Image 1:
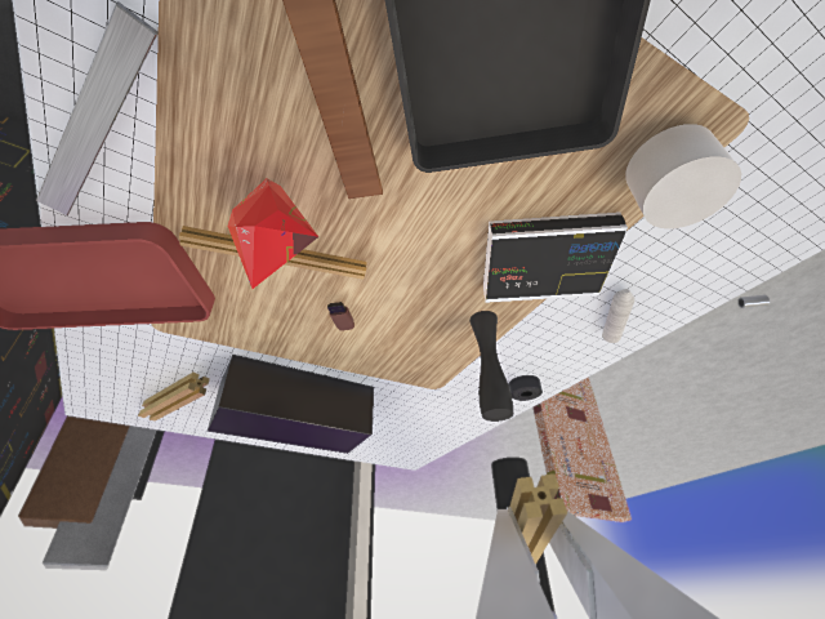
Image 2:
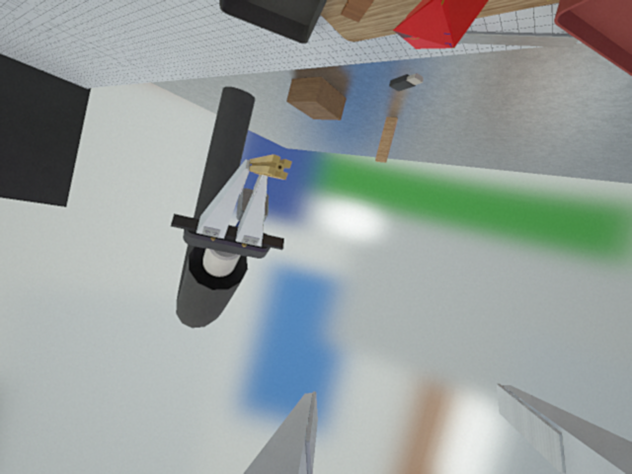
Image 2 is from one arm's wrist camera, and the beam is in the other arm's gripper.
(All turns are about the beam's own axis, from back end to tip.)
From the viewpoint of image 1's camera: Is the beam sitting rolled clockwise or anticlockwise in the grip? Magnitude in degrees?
5 degrees anticlockwise

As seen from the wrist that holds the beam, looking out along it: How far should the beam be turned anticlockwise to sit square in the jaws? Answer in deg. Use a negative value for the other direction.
-5
